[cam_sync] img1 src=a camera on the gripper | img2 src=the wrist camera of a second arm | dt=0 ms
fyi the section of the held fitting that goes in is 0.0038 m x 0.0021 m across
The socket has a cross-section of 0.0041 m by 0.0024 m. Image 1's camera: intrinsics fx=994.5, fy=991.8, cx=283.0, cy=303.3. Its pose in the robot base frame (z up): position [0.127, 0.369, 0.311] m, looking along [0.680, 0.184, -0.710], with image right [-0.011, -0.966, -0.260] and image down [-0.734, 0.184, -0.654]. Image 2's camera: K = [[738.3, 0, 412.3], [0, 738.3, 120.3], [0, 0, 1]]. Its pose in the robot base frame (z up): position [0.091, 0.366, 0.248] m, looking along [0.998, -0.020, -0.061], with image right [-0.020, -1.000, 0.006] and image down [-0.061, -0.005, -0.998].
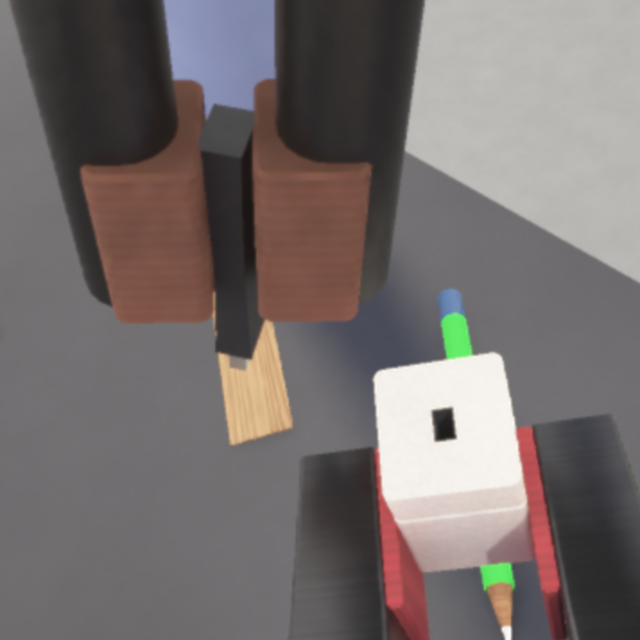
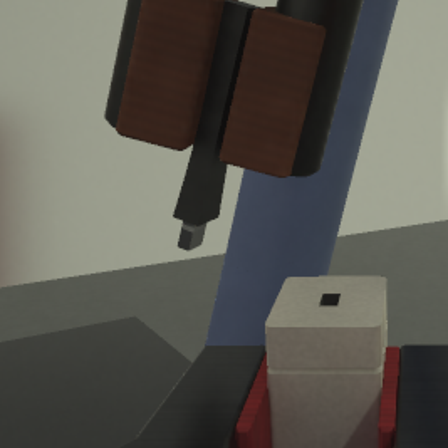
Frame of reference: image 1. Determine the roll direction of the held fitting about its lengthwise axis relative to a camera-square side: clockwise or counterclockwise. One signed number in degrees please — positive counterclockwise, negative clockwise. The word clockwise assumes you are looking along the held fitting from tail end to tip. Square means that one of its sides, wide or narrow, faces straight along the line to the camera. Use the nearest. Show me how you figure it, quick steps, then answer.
Across its tip, its midline runs from (234, 355) to (250, 359)
Square to the camera, that would run from (233, 358) to (250, 357)
So it's rolled about 19° clockwise
Final answer: -19
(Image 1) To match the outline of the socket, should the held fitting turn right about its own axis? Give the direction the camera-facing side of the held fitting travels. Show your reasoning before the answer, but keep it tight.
Across its tip, its midline runs from (234, 355) to (250, 359)
Matched to the socket, that would run from (233, 357) to (250, 357)
So it's rolled about 15° left
Final answer: Yes
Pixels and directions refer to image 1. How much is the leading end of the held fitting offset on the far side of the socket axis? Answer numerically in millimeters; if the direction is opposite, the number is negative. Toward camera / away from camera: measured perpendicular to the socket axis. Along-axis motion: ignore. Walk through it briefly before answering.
Image 1: tip at (242, 357), socket at (443, 424)
Image 2: tip at (189, 246), socket at (330, 299)
Let g be the gap along the axis, d the offset away from image 1's camera, and s the offset to the right in image 1
s ≈ -18.4 mm
In image 1 it looks 14.7 mm out along the axis: 0.48 g + 0.87 d + 0.14 s = 14.7
In image 2 it looks 9.3 mm out along the axis: 0.91 g + 0.4 d + 0.08 s = 9.3
Solving: g = 4.1 mm, d = 17.6 mm
Final answer: 17.6
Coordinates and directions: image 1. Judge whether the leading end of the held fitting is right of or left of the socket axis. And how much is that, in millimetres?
Left, 18.4 mm
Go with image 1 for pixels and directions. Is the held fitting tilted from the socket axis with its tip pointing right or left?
Left
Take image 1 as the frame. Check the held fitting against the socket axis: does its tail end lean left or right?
Right
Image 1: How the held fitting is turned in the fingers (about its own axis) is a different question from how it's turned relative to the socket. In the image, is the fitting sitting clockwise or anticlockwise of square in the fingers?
clockwise
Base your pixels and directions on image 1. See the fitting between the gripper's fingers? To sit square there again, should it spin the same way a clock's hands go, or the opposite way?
It should spin the opposite way to a clock's hands, by 15°.
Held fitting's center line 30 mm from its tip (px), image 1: (231, 192)
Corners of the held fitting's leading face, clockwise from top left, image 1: (238, 343), (254, 347), (246, 371), (229, 368)
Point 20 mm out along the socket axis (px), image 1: (414, 331)
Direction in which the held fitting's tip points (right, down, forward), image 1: [0.00, 0.59, 0.81]
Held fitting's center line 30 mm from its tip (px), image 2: (232, 60)
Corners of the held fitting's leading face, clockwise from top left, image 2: (177, 247), (190, 240), (201, 245), (188, 251)
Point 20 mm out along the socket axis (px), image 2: (326, 162)
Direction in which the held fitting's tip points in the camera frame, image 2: [-0.26, 0.95, 0.17]
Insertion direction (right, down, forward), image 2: [0.01, 0.98, 0.18]
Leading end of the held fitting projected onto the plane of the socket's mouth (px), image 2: (191, 270)
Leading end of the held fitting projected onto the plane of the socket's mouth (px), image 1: (252, 374)
